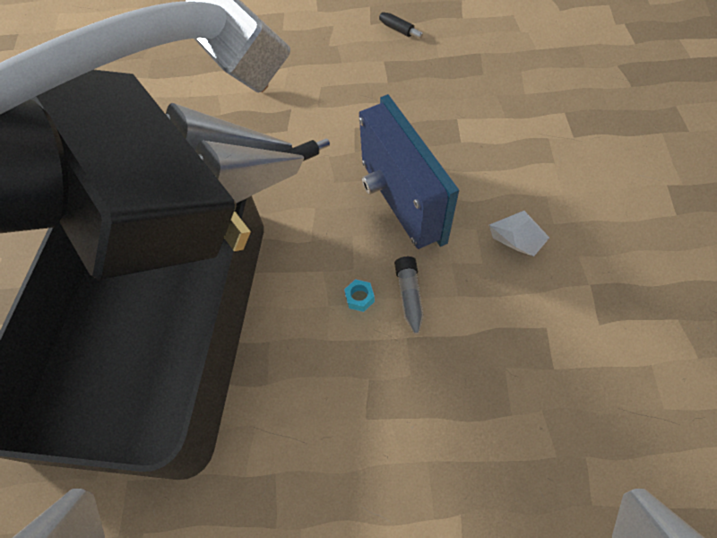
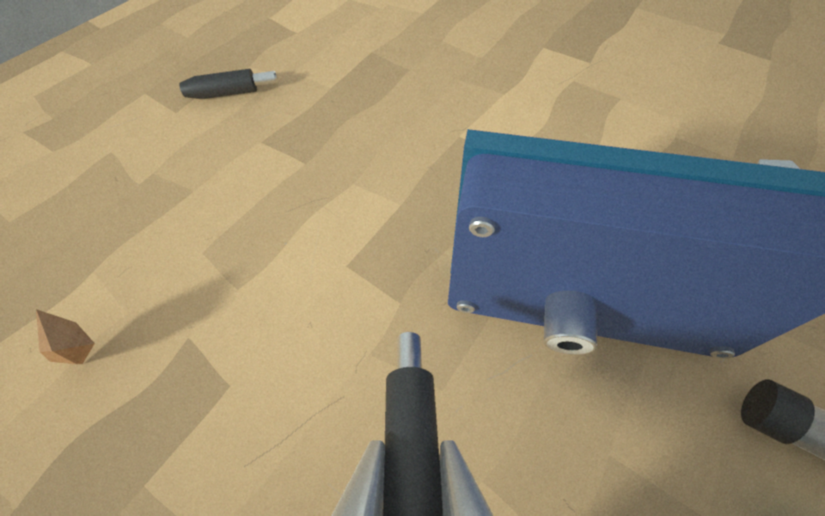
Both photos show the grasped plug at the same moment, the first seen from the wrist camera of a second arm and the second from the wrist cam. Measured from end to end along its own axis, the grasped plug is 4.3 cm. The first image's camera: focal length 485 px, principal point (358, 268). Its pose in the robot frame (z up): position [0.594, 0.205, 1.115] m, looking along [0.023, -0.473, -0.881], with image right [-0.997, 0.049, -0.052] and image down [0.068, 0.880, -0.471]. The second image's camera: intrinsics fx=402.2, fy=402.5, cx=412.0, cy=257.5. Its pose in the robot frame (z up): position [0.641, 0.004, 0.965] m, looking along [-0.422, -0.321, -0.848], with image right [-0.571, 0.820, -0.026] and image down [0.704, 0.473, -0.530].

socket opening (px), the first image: (365, 186)
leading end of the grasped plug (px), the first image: (328, 142)
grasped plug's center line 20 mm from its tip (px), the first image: (303, 152)
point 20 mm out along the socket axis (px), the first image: (337, 198)
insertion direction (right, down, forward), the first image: [0.90, -0.41, 0.16]
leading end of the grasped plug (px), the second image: (408, 336)
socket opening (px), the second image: (569, 345)
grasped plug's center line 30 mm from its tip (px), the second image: (412, 477)
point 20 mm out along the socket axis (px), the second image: (569, 432)
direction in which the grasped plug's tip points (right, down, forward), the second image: [-0.03, -0.69, 0.72]
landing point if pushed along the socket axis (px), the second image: (415, 305)
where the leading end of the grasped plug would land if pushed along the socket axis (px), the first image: (339, 137)
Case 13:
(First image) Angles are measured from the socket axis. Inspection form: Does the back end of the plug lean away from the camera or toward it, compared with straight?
The back end leans 20° toward the camera.
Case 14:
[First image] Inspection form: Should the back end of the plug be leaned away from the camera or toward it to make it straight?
The back end should be leaned 20° away from the camera.
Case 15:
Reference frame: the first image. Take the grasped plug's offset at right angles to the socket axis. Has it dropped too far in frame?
No
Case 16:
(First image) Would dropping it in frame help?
Yes
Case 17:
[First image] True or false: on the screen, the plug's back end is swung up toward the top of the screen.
False
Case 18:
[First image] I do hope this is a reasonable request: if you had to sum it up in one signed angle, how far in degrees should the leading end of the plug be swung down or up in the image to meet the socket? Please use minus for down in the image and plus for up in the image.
-2°
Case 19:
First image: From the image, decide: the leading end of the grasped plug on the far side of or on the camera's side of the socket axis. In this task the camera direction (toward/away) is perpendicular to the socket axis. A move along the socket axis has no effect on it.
far side
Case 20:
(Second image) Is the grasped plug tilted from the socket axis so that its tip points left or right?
left
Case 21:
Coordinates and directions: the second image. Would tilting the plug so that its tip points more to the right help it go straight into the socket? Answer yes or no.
yes
